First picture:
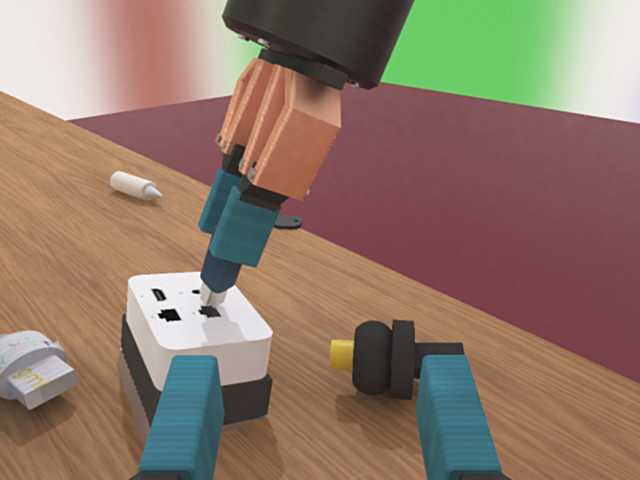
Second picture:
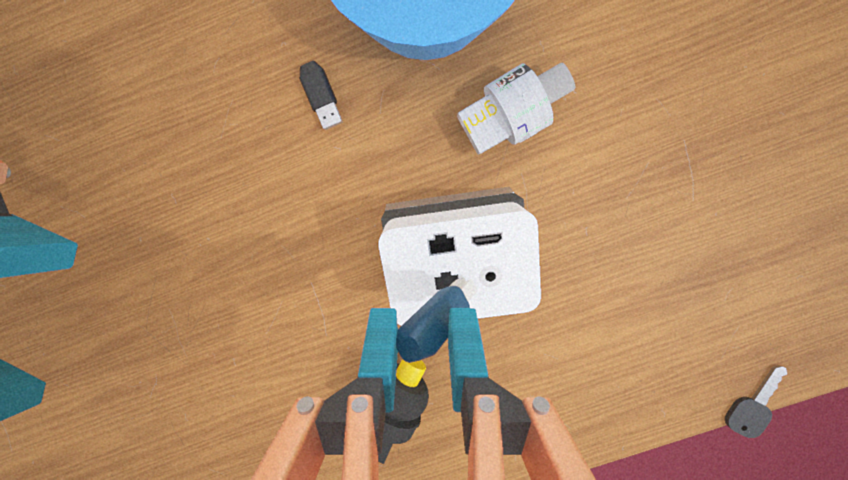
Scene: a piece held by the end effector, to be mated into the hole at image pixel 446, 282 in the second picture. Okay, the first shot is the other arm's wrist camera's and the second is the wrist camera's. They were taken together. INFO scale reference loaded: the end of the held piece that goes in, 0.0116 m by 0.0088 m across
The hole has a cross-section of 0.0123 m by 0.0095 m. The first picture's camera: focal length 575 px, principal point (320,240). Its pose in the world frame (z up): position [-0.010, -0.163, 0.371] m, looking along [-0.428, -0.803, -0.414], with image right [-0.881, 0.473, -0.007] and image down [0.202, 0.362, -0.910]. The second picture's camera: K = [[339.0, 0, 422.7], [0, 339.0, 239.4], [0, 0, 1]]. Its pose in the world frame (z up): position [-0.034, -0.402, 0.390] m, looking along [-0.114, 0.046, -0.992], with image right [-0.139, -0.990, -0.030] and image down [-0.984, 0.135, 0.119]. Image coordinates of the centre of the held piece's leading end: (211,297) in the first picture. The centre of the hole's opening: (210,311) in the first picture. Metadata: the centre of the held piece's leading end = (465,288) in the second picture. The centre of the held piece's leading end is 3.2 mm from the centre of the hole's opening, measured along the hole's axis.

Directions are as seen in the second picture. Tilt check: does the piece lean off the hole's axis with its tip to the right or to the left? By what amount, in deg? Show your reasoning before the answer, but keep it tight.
Tip at (465,288)
50 mm back along its center line: (415,342)
If it were straight, that would be at (481,349)
The difference has a component of 63.8 px to the left
At about 2.72 px/mm, that's 63.8 / 2.72 = 23.5 mm
Its tail end leans asin(23.5 / 50) = 28° that way, so its tip points to the right
Answer: 28° right

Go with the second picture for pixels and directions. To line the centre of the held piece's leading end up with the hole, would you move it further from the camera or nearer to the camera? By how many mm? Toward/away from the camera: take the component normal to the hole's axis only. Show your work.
The second picture: tip at (465,288), hole at (446,282)
The first picture: tip at (211,297), hole at (210,311)
Let g be the gap along the axis, d the offset away from the second picture's camera, and s the offset to the right in the second picture
s ≈ 8.4 mm
In the second picture it looks 4.1 mm out along the axis: 0.42 g + 0.91 d - 0.05 s = 4.1
In the first picture it looks 7.0 mm out along the axis: 0.89 g + 0.2 d + 0.42 s = 7.0
Solving: g = 3.1 mm, d = 3.5 mm
Answer: 3.5 mm nearer

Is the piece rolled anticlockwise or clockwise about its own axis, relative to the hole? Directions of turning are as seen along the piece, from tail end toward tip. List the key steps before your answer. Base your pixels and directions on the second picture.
Across its tip, its midline runs from (461,280) to (469,295)
Matched to the hole, that would run from (464,279) to (466,296)
So it's rolled about 23° anticlockwise
Answer: anticlockwise
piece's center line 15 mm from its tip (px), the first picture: (217,279)
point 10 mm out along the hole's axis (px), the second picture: (448,291)
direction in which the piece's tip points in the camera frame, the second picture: [0.48, -0.29, 0.83]
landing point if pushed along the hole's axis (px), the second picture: (464,285)
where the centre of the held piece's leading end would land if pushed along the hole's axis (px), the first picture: (210,303)
